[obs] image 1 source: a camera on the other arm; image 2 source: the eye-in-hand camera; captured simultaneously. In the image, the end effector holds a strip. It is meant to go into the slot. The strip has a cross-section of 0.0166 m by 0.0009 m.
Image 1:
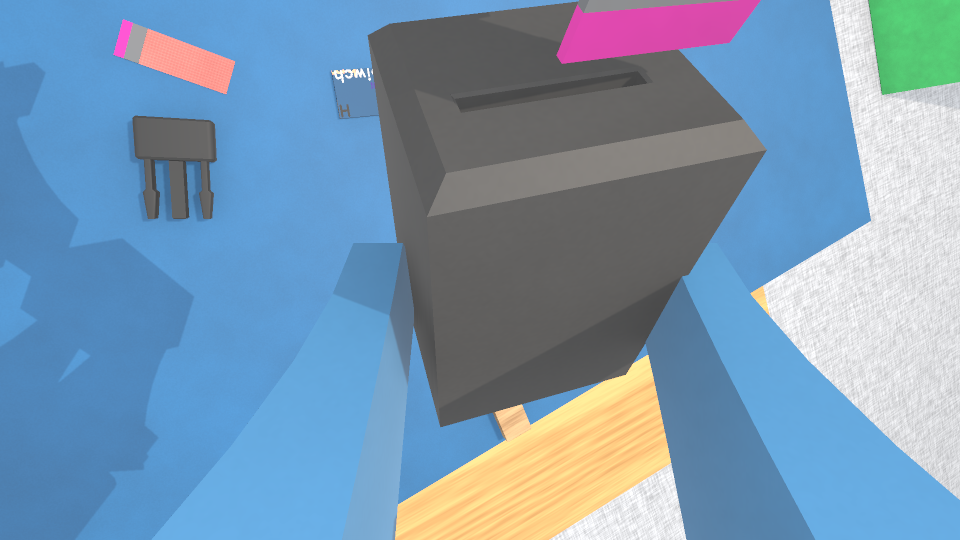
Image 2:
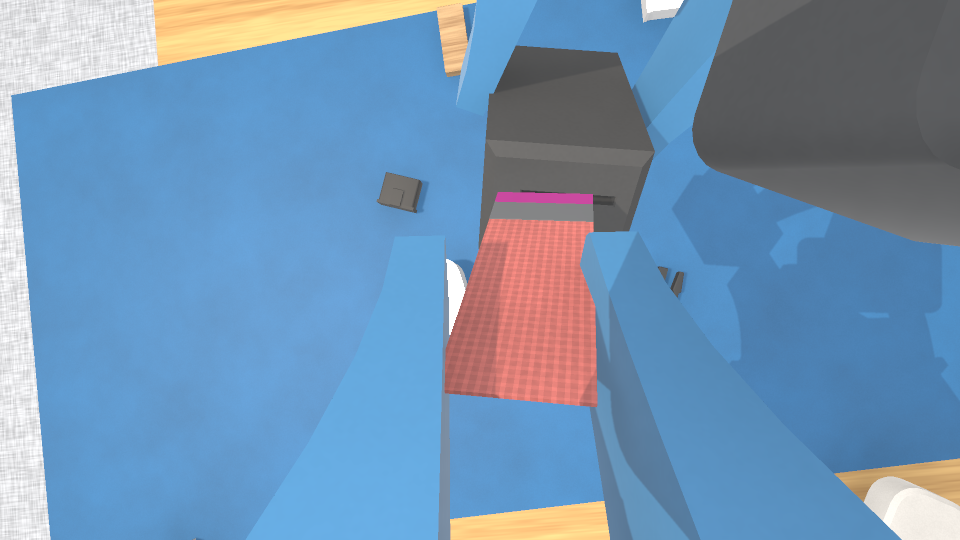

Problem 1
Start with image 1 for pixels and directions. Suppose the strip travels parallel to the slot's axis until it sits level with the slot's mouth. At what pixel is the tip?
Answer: (629, 108)
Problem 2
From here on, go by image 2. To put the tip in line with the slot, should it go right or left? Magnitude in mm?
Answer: right, 4 mm
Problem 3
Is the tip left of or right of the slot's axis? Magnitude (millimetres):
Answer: left, 4 mm
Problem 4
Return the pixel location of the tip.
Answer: (544, 195)
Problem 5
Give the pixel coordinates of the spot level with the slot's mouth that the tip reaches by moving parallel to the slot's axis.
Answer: (543, 177)
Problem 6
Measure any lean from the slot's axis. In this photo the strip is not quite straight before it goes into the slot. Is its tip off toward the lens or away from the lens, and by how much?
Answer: Away from the lens, 11.1°
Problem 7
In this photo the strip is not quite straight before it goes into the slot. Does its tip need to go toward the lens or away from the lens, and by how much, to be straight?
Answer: Toward the lens, 11.1°
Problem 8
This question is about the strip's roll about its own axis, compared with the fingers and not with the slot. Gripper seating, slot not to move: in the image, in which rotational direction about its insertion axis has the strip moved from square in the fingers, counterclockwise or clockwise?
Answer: Counterclockwise
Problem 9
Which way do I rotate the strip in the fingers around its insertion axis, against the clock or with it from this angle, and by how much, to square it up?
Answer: With the clock, 3.0°
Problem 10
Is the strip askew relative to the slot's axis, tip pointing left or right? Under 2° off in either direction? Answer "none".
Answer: right
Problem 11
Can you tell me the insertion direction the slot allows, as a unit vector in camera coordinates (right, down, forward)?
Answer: [0.05, -0.69, 0.72]
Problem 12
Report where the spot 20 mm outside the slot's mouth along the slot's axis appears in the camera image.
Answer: (577, 271)
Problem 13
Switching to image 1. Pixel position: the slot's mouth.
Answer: (554, 88)
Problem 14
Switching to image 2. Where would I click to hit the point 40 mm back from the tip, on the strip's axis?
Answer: (520, 346)
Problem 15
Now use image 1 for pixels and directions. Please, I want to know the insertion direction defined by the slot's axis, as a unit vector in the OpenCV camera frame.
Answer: [-0.04, 0.59, 0.81]
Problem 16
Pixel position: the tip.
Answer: (649, 48)
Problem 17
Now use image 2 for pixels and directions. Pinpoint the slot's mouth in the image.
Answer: (567, 198)
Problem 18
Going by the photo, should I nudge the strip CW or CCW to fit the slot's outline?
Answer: Nudge it 7.2° CW.
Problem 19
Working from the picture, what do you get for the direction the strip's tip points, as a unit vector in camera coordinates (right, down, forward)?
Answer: [0.17, -0.54, 0.82]
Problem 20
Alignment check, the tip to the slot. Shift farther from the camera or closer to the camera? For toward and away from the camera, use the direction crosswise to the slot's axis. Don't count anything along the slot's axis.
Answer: farther
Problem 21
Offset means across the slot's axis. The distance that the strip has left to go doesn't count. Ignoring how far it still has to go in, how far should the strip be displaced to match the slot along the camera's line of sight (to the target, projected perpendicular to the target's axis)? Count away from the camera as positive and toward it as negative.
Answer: +5 mm
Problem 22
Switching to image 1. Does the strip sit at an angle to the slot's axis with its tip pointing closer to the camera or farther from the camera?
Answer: farther
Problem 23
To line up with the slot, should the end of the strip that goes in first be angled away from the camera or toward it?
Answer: toward
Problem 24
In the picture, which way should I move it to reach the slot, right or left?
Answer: left
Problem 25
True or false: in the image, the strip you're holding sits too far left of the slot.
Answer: False
